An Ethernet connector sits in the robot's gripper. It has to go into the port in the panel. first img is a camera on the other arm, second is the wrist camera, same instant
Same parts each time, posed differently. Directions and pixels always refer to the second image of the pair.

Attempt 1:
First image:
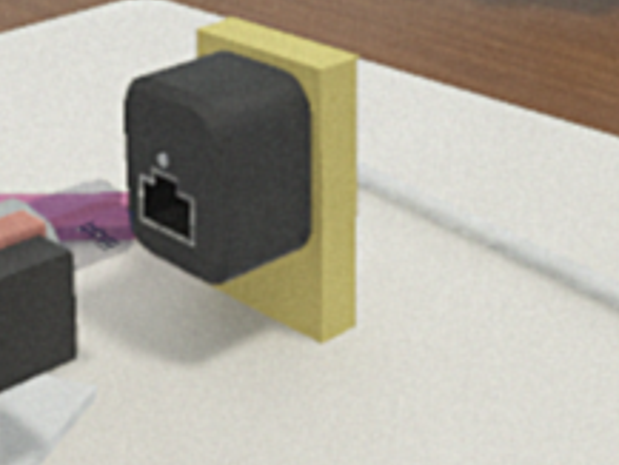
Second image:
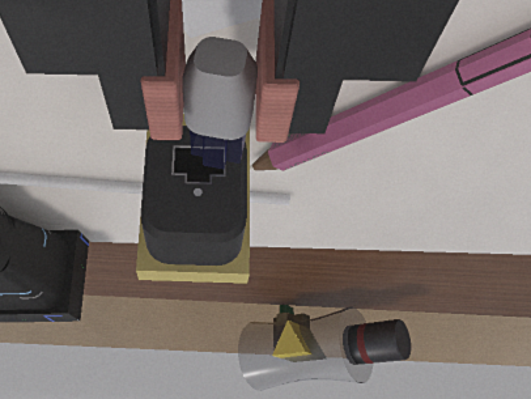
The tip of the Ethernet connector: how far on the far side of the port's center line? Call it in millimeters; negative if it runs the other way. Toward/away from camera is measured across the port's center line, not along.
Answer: -0.2
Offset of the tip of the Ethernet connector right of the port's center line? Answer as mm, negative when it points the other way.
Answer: 4.5
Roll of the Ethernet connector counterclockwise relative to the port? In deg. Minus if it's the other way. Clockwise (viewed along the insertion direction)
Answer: -10.3
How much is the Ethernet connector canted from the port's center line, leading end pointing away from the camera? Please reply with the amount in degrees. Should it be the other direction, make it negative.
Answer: 1.1
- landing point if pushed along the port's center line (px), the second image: [217, 162]

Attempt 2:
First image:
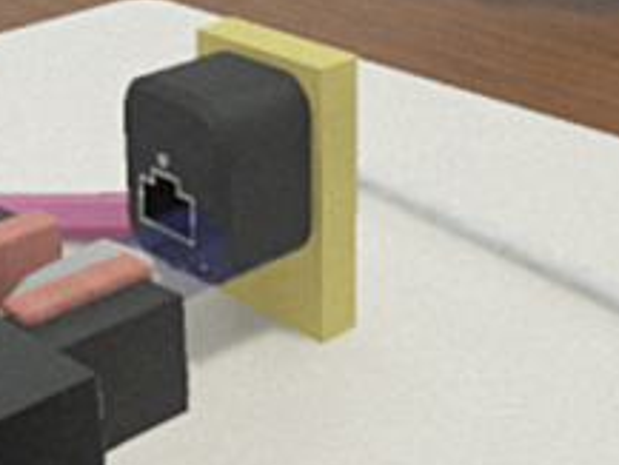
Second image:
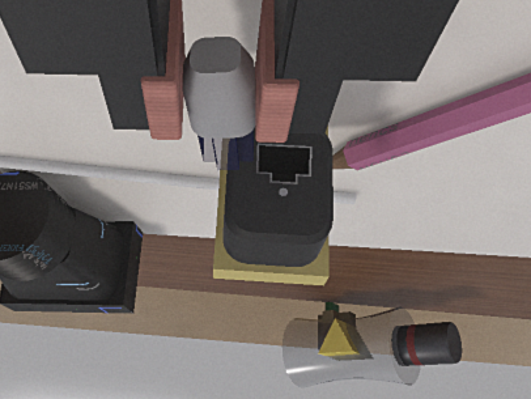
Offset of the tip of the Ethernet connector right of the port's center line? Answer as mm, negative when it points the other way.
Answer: -13.3
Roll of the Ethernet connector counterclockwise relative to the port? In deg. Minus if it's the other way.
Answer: 2.4
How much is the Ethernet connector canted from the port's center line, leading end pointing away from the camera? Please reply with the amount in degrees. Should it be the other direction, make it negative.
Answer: -1.0
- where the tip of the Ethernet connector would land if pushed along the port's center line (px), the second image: [228, 158]

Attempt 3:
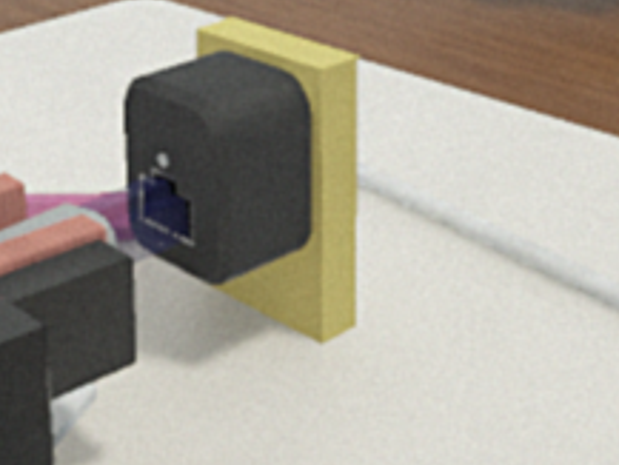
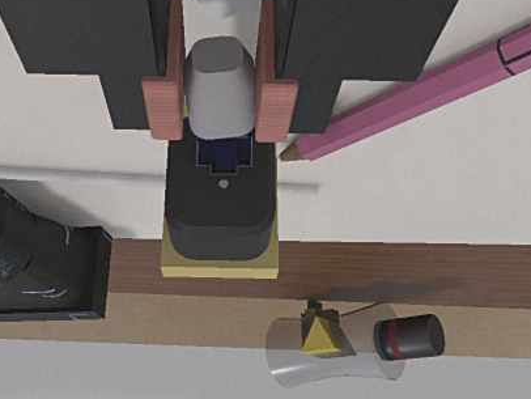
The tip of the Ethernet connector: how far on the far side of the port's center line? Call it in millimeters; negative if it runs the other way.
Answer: 0.0
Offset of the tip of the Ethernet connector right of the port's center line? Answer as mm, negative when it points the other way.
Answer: 0.2
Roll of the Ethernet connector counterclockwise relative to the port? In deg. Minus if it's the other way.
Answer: 6.6
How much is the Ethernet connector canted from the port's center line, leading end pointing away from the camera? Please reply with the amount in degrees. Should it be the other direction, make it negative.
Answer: -1.4
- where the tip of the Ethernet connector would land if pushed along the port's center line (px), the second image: [225, 151]
